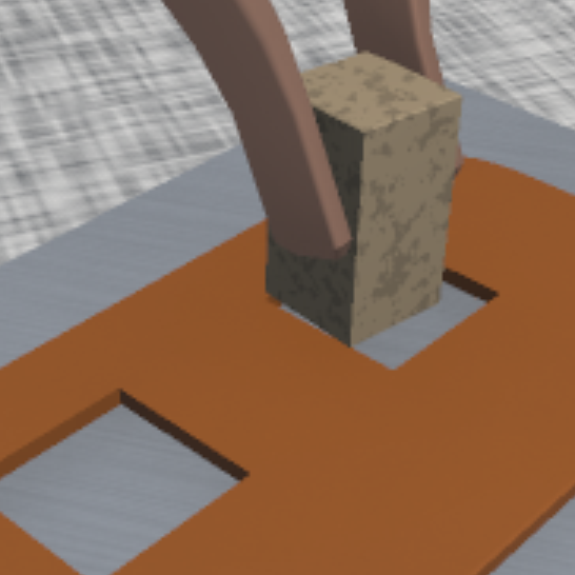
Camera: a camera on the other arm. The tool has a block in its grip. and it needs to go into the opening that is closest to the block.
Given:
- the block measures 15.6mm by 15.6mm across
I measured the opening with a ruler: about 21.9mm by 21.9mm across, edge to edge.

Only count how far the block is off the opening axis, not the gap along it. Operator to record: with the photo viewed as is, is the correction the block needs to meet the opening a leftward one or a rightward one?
Rightward
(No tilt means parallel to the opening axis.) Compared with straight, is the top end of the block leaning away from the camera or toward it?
Away
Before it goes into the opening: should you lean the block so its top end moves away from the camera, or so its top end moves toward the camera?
toward
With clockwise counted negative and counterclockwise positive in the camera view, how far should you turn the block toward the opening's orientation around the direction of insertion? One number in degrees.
+5°
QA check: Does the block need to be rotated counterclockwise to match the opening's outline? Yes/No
Yes
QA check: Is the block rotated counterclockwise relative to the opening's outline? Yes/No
No
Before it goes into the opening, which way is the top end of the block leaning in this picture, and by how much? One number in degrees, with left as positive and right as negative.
-2°
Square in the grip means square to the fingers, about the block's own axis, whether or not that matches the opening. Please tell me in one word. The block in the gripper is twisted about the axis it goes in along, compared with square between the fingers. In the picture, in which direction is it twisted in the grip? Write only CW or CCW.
CW
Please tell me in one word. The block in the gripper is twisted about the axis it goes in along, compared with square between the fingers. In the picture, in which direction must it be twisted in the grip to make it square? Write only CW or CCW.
CCW
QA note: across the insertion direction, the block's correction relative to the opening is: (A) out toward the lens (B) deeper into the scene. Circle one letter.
B
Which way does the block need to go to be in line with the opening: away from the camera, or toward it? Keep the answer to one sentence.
It needs to go away from the camera.
